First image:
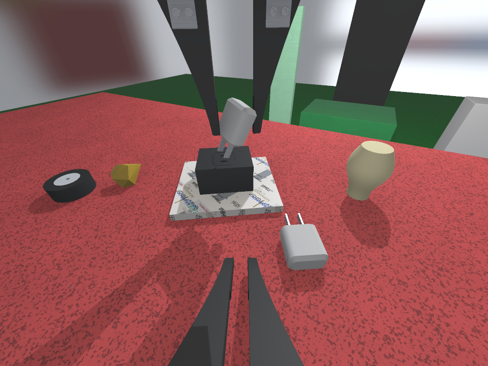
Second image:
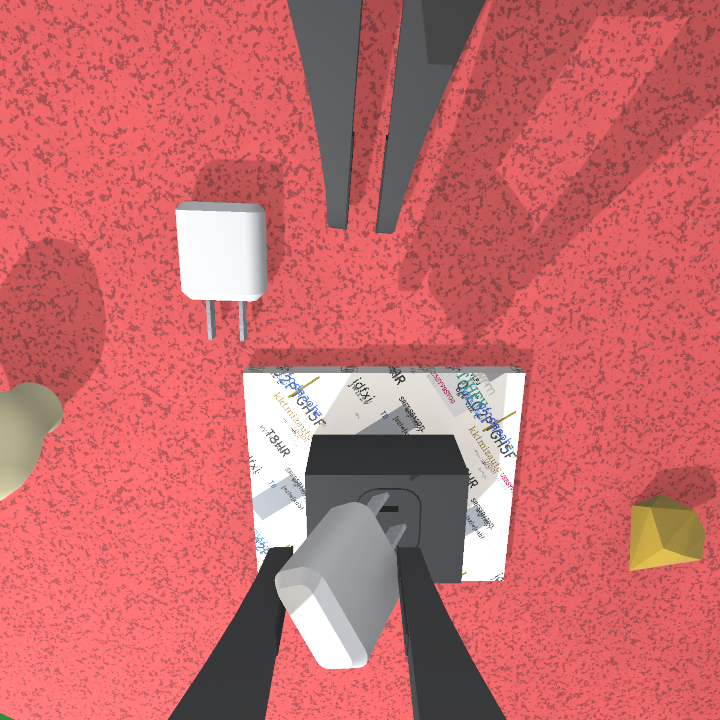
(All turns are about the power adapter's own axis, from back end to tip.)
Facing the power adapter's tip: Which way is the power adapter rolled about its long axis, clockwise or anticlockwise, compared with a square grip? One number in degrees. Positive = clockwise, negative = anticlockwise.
+32
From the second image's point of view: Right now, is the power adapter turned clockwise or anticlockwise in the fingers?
anticlockwise
